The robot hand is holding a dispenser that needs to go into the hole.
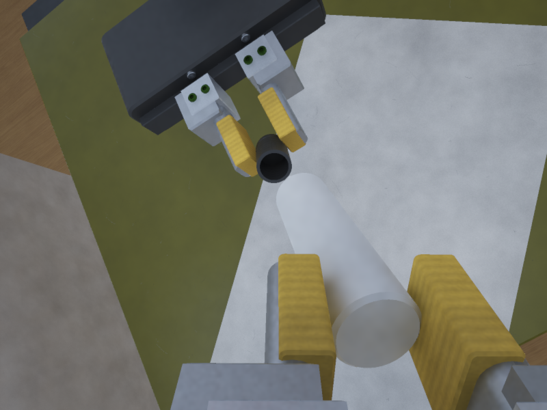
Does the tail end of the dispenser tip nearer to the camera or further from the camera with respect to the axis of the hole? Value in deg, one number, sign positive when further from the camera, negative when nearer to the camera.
-1

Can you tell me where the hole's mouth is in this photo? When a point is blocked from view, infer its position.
(274, 166)

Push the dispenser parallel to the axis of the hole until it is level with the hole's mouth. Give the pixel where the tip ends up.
(287, 165)

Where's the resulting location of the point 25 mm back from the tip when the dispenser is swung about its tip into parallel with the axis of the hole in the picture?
(297, 203)

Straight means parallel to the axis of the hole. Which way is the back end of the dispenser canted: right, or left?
It's canted right.

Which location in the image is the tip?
(291, 177)

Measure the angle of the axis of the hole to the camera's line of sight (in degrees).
20

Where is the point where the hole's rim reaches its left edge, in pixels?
(260, 169)

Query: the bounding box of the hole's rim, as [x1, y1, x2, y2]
[259, 152, 288, 180]

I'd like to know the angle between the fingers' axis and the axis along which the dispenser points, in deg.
9
